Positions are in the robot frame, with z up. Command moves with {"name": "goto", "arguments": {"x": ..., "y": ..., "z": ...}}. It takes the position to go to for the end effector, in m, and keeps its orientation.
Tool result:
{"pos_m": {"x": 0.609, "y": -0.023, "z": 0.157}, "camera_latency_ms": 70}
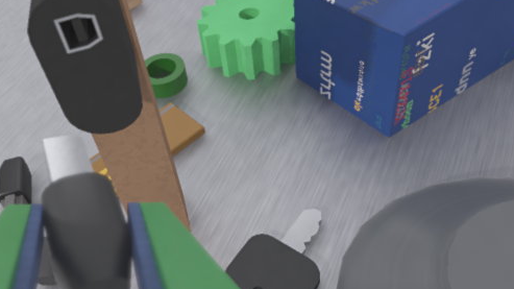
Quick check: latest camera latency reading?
70 ms
